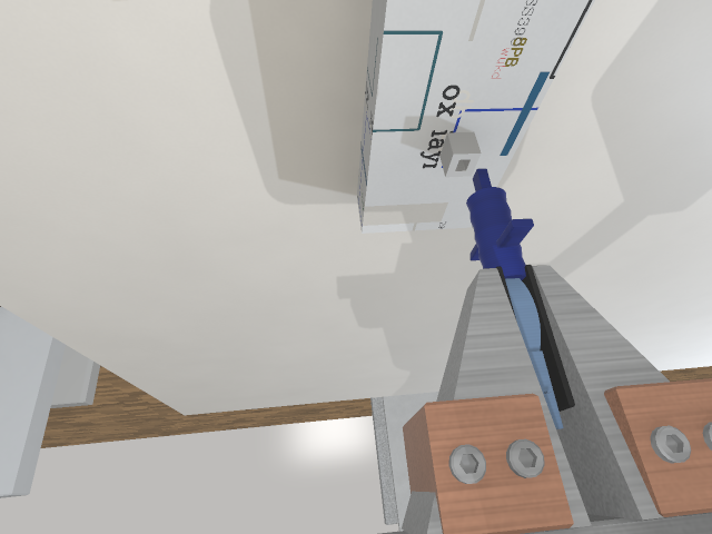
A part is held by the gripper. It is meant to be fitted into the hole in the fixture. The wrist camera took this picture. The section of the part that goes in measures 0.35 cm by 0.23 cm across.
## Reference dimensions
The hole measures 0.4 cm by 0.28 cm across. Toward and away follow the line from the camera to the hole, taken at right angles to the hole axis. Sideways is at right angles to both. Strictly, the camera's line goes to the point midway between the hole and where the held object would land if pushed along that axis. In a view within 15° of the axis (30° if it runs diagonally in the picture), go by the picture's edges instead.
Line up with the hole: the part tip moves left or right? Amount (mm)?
left, 3.1 mm
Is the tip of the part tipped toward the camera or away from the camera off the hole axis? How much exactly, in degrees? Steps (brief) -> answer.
If it were straight, the part would be seen about 53° from end-on
It's seen about 55° from end-on
Its tail end leans 55 - 53 = 2° away from the camera, so its tip points toward the camera
So: toward, 2 degrees
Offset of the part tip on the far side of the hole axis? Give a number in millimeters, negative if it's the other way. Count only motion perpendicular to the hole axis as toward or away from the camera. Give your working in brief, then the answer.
Tip at (479, 173), hole at (462, 165)
Gap along the axis ≈ 7.4 mm
Pushed straight in, it lands at (471, 149)
Its miss has a component of 12.3 px toward the camera
Scale that way ≈ 2.68 px/mm
Offset = 12.3 / 2.68 = 4.6 mm
So: -4.6
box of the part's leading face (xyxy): [472, 168, 486, 178]
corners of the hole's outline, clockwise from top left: (459, 160), (470, 159), (465, 171), (455, 171)
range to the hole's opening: 10.9 cm
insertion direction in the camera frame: [-0.11, -0.87, 0.48]
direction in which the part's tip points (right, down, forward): [-0.09, -0.90, 0.43]
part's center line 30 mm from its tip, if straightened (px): (516, 291)
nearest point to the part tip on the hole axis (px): (469, 189)
